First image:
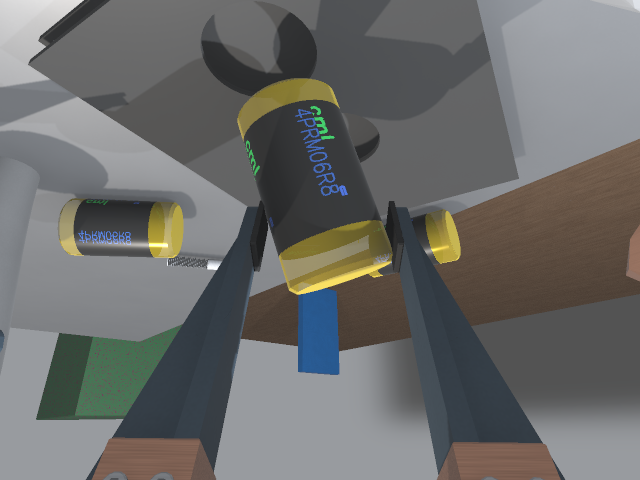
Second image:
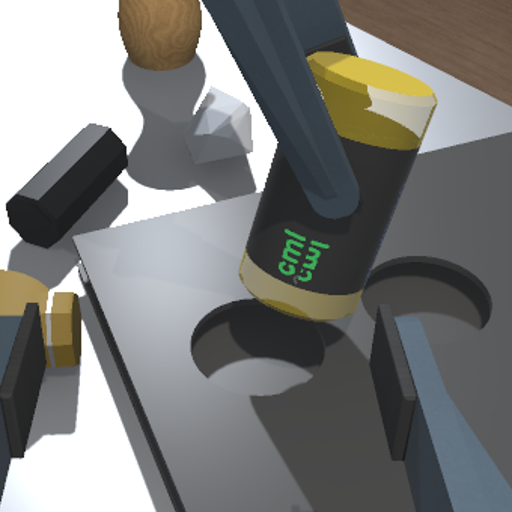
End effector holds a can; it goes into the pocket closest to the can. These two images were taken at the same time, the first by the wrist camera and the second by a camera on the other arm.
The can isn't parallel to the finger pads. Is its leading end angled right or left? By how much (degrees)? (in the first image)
18.6° left
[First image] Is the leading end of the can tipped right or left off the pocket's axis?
Left
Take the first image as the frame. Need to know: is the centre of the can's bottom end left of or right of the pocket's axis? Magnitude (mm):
10.5 mm right
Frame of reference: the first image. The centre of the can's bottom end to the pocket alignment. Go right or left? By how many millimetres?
10.5 mm left
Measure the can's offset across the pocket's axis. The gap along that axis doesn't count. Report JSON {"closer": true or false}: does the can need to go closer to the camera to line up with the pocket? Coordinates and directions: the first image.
{"closer": true}
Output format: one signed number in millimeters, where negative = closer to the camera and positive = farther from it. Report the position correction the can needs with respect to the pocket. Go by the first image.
-8.9
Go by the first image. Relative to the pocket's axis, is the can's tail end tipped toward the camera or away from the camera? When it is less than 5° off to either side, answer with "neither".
Away
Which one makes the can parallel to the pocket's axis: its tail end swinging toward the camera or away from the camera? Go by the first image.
Toward
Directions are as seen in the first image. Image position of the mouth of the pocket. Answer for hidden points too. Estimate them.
(259, 55)
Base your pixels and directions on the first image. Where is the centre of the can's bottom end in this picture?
(285, 107)
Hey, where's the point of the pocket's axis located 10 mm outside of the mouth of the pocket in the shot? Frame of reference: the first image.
(258, 74)
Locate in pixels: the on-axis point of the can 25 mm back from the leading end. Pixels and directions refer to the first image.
(305, 165)
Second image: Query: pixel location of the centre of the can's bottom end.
(295, 292)
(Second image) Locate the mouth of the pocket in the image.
(257, 344)
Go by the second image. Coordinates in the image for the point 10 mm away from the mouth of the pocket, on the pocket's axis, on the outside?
(258, 322)
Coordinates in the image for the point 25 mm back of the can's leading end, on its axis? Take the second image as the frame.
(321, 220)
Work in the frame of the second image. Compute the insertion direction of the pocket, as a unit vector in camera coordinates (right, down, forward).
[0.02, 0.68, 0.73]
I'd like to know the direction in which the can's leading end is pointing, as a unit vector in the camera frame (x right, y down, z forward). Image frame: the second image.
[-0.24, 0.82, 0.52]
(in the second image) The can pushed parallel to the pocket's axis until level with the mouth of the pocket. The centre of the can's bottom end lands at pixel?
(292, 328)
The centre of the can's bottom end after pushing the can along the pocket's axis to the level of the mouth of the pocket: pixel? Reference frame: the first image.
(286, 76)
